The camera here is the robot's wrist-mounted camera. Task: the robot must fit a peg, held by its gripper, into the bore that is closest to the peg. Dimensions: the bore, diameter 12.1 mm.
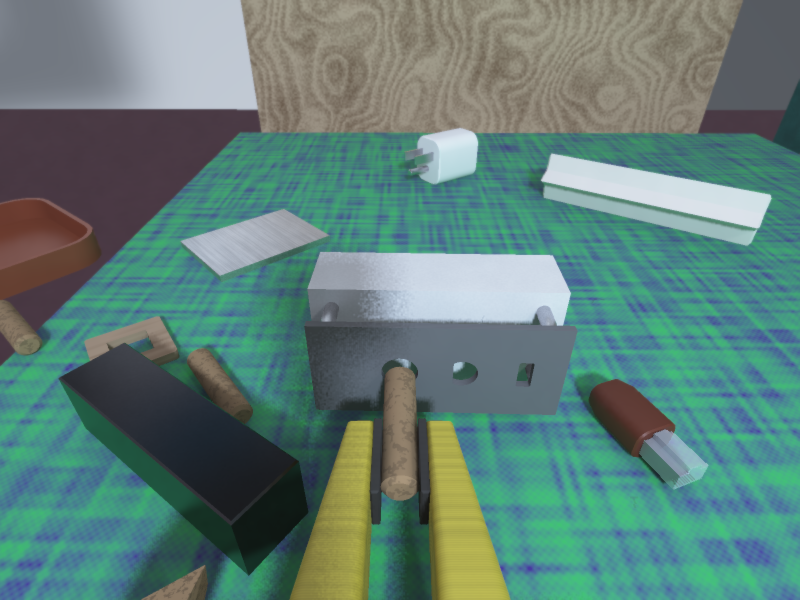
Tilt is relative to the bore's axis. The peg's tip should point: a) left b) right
b
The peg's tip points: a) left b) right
a
